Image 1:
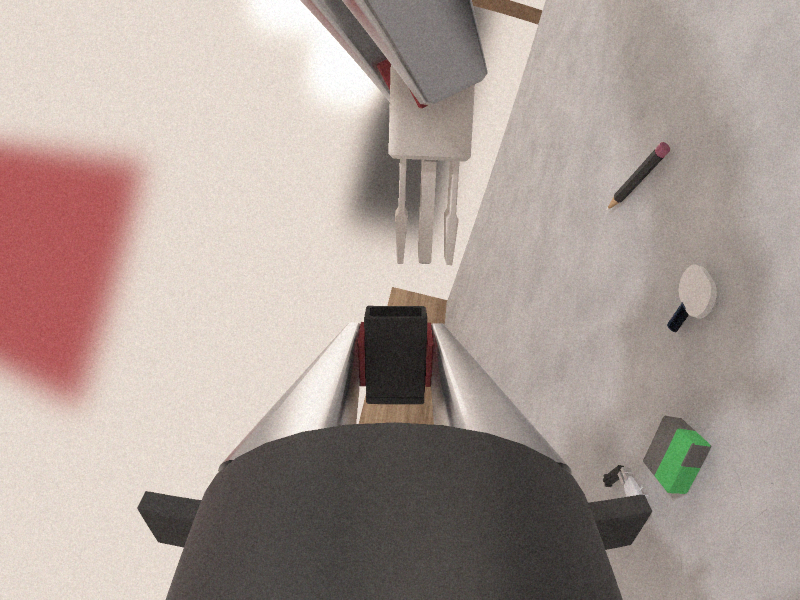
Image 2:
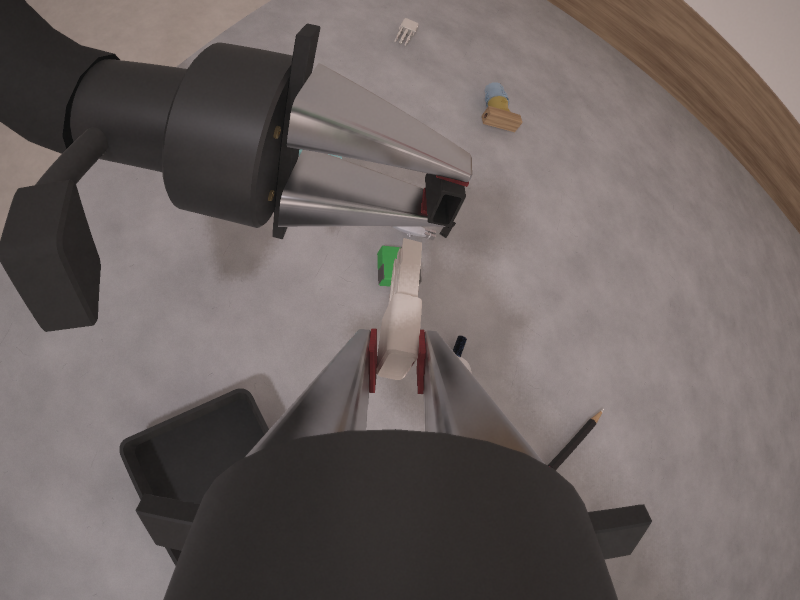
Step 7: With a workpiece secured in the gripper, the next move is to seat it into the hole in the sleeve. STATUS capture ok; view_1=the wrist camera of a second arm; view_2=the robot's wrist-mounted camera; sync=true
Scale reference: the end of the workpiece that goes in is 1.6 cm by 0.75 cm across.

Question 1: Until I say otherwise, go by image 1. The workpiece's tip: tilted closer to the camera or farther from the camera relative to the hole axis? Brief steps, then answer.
If it were straight, the workpiece would be seen about 75° from end-on
It's seen about 70° from end-on
Its tail end leans 75 - 70 = 5° closer to the camera, so its tip points farther from the camera
Answer: Farther
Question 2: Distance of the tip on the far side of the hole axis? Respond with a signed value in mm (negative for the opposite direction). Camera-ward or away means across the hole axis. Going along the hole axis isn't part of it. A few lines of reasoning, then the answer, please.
Image 1: tip at [424, 259], hole at [395, 311]
Image 2: tip at [407, 252], hole at [446, 210]
Let g be the gap along the axis, d the offset away from image 1's camera, and s the offset to the right in image 1
s ≈ 7.9 mm
In image 1 it looks 13.9 mm out along the axis: 0.93 g + 0.37 d - 0.01 s = 13.9
In image 2 it looks -16.8 mm across the axis (right is positive): 0.9 d - 0.44 s = -16.8
Solving: g = 20.9 mm, d = -14.8 mm
Answer: -14.8
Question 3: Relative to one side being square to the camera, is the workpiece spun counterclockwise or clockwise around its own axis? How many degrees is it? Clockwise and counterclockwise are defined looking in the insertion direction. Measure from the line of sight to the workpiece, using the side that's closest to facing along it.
4 degrees counterclockwise
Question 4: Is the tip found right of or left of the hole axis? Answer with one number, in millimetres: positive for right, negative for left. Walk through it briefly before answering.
Tip at [424, 259], hole at [395, 311]
Gap along the axis ≈ 21.0 mm
Pushed straight in, it lands at [422, 331]
Its miss has a component of 26.4 px right
Scale that way ≈ 3.36 px/mm
Offset = 26.4 / 3.36 = 7.9 mm
Answer: 7.9
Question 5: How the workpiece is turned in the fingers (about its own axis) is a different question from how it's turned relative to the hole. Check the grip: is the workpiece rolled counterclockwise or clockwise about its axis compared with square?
Clockwise
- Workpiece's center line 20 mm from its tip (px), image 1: [427, 185]
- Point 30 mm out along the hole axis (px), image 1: [396, 216]
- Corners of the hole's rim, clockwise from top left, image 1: [370, 306], [421, 307], [422, 316], [368, 316]
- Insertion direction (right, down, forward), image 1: [-0.01, 0.94, 0.34]
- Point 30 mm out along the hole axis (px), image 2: [452, 264]
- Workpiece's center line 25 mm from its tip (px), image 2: [402, 303]
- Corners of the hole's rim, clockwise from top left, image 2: [444, 193], [462, 198], [448, 225], [431, 221]
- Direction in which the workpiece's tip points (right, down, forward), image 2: [0.09, -0.80, 0.59]
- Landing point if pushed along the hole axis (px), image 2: [407, 215]
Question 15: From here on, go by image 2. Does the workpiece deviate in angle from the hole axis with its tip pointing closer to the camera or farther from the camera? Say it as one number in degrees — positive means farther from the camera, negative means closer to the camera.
1
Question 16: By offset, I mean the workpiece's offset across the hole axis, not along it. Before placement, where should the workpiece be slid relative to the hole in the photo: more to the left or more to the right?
It should be slid more to the right.
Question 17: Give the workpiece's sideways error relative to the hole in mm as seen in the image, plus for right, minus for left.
-16.7 mm
